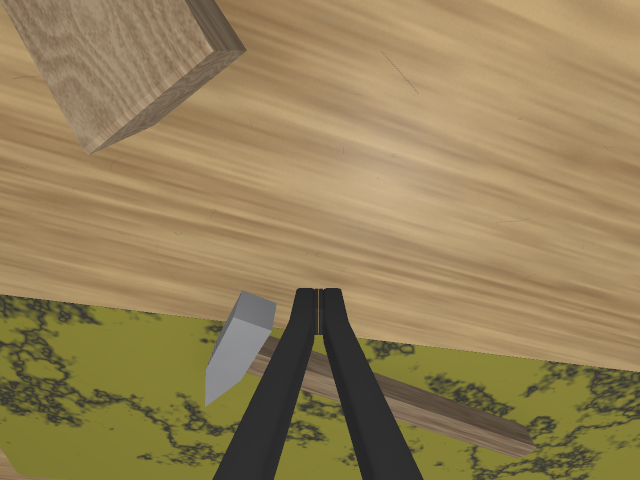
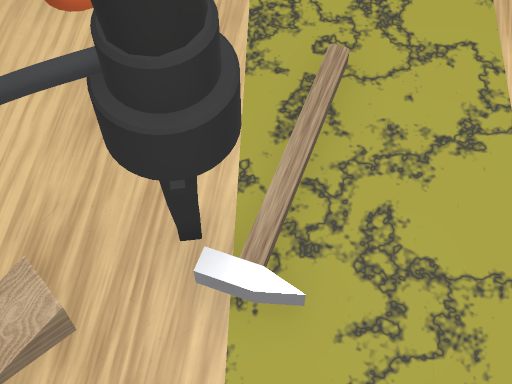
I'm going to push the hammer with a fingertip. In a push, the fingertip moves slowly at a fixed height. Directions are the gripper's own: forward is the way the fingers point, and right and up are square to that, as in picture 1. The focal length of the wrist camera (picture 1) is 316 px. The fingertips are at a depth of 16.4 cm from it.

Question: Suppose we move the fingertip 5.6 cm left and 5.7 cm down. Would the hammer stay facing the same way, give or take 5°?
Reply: No.

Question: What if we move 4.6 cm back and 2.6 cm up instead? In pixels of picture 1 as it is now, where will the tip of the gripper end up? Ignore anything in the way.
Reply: [318, 334]
